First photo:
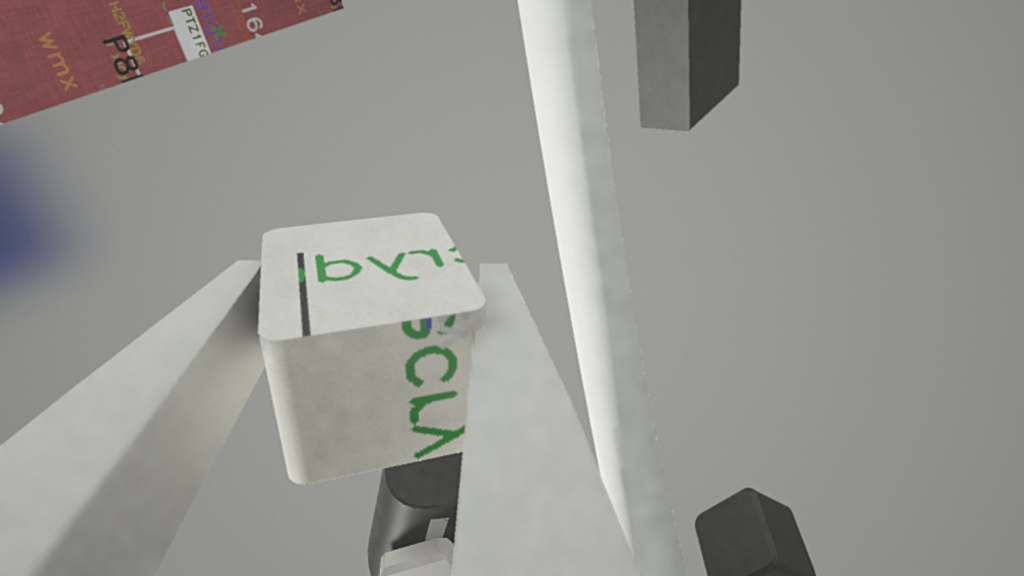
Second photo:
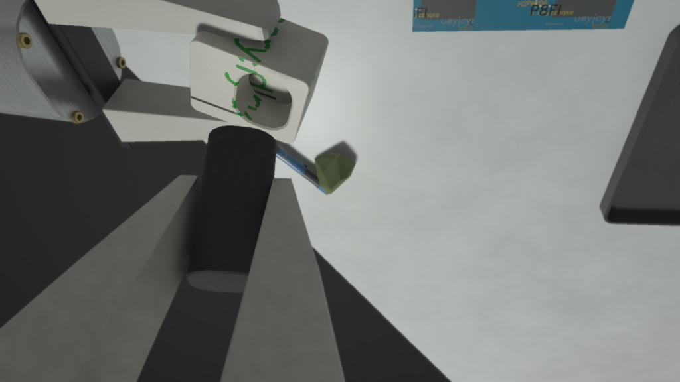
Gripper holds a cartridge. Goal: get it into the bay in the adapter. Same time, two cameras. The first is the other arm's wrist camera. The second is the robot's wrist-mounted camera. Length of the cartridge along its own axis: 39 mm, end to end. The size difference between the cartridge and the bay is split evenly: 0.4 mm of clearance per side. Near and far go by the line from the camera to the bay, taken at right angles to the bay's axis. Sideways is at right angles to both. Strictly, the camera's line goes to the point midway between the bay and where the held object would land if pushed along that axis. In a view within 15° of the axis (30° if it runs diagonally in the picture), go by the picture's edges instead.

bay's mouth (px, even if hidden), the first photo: (373, 374)
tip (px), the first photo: (436, 467)
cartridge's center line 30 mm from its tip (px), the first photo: (417, 537)
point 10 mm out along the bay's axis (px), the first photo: (378, 416)
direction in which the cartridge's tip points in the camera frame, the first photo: [0.23, -0.74, -0.63]
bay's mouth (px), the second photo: (262, 103)
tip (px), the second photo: (242, 146)
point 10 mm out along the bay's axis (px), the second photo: (252, 123)
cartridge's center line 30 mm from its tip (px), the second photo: (230, 249)
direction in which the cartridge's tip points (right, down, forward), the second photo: [0.01, -0.91, 0.41]
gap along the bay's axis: 29.0 mm
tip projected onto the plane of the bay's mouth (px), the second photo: (275, 82)
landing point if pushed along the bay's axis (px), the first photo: (429, 357)
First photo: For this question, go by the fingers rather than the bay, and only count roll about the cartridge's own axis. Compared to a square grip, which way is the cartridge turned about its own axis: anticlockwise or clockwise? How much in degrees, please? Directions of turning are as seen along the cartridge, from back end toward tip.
clockwise, 10°
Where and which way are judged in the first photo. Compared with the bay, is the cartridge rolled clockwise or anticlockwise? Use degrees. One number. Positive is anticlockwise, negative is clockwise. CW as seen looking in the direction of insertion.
2
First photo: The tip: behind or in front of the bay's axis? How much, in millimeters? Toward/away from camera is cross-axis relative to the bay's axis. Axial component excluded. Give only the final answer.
behind, 3.9 mm
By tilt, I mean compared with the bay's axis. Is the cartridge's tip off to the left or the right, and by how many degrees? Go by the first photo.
The right, 11°
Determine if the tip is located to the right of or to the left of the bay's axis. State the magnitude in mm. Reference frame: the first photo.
right, 10.8 mm
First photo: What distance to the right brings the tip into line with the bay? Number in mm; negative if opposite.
-10.8
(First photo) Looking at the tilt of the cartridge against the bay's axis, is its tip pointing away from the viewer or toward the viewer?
toward
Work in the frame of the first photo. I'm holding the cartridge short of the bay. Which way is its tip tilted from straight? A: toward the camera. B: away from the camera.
A
